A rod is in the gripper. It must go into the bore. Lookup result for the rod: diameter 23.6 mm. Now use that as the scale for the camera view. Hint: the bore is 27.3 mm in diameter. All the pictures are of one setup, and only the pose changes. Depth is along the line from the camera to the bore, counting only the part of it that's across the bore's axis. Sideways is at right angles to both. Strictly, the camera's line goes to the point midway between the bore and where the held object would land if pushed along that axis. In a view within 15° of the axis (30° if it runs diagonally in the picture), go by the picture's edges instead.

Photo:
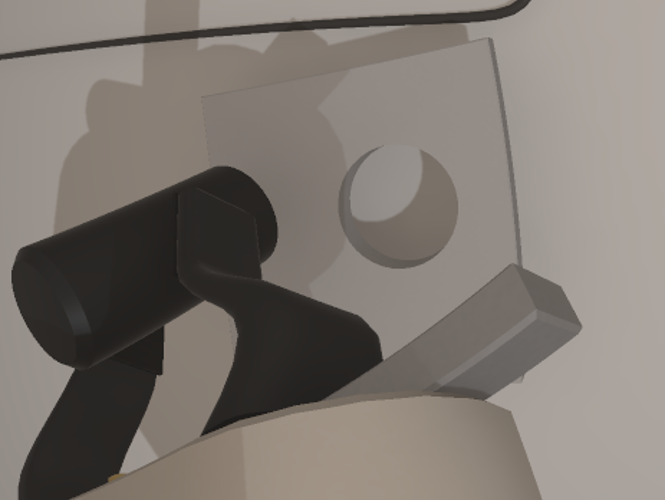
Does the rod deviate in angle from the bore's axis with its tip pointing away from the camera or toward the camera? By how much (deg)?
Toward, 12 deg

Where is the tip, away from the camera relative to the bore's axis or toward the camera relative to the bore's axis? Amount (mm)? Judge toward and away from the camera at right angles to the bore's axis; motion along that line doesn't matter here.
Away, 27.8 mm

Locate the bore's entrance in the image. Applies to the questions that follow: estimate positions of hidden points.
[396, 207]

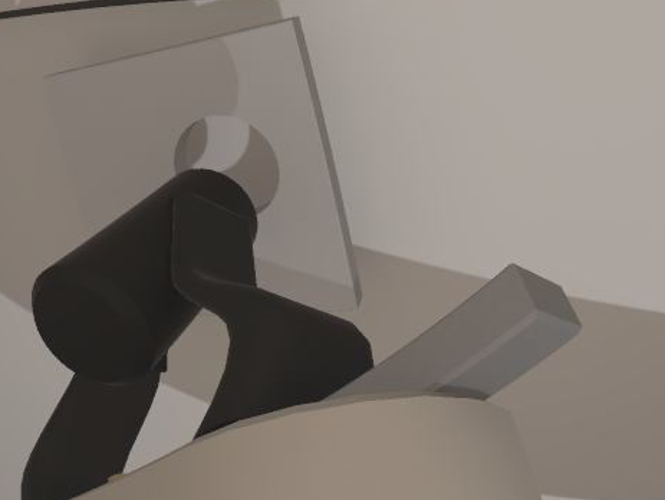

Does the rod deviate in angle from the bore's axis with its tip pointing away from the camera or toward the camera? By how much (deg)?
0 deg

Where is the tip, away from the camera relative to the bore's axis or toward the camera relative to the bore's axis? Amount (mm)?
Away, 3.4 mm

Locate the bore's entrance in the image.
[224, 169]

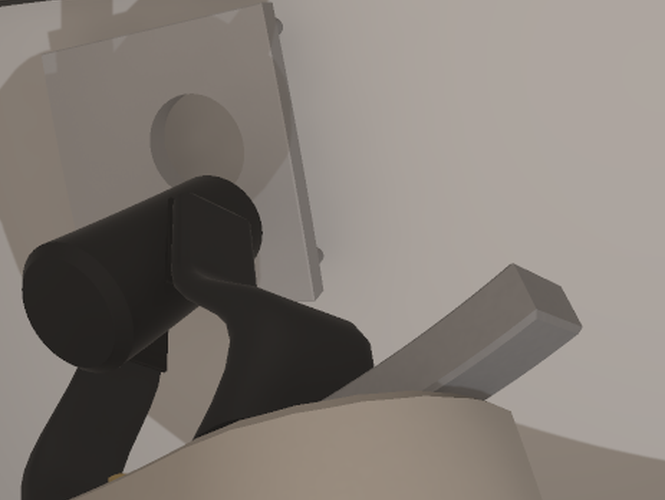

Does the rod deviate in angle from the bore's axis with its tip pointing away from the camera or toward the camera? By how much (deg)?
Away, 1 deg

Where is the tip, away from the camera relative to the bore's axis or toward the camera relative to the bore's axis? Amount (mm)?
Toward, 4.6 mm

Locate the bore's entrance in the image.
[194, 147]
